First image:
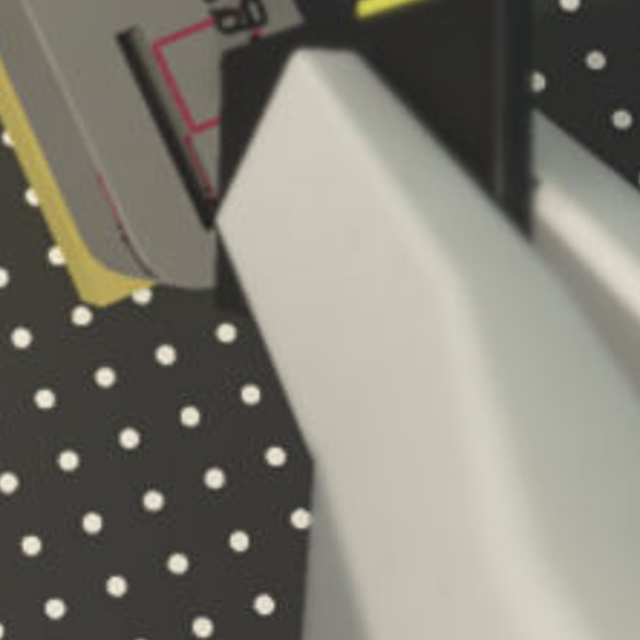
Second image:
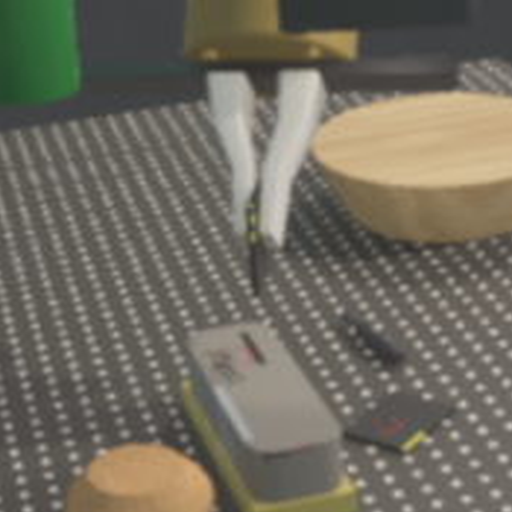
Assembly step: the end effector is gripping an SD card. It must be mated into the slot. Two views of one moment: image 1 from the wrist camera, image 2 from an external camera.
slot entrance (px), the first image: (171, 127)
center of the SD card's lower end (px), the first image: (228, 179)
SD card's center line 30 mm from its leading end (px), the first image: (488, 161)
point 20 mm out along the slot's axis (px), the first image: (266, 107)
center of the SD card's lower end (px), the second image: (262, 283)
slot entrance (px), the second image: (252, 347)
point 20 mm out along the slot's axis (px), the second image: (248, 292)
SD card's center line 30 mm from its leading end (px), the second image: (254, 197)
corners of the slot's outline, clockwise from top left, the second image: (237, 332), (246, 331), (268, 363), (258, 365)
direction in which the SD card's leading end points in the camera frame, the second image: [0.10, 0.93, 0.34]
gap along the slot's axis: 20.0 mm
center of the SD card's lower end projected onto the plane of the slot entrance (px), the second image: (266, 338)
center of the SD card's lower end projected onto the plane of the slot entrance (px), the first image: (140, 185)
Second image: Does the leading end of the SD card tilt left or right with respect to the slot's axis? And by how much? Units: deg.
0°
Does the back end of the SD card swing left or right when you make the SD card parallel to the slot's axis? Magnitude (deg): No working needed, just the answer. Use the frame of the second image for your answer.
0°
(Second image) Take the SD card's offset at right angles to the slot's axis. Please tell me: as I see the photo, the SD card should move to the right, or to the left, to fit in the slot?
To the left
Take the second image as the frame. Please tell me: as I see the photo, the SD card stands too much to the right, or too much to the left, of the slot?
Too much to the right
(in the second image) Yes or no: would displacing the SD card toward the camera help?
Yes
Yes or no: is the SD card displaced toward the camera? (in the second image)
No
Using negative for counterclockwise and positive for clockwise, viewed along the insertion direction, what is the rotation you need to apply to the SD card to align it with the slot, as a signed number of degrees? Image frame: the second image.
-27°
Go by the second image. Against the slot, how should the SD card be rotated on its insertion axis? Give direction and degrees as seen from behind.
Anticlockwise 27°
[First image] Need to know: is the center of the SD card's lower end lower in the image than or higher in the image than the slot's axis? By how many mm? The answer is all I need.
lower, 6.2 mm
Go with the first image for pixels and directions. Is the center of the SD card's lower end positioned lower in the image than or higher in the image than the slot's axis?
lower
